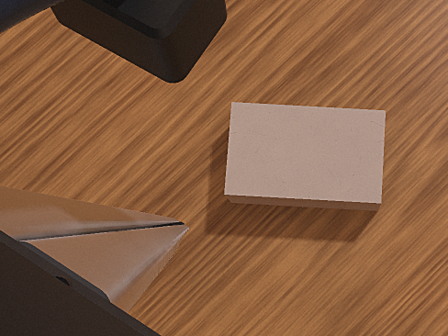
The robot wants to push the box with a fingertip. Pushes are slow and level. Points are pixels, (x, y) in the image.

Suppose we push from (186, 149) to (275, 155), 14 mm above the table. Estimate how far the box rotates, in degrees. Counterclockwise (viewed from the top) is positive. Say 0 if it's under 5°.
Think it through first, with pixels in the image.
In the image, it goes mostly right.
The center of mass is at (306, 157).
The push's line passes through the center of mass.
Pushing right, through the center of mass, slides it with almost no turn.
Answer: 0
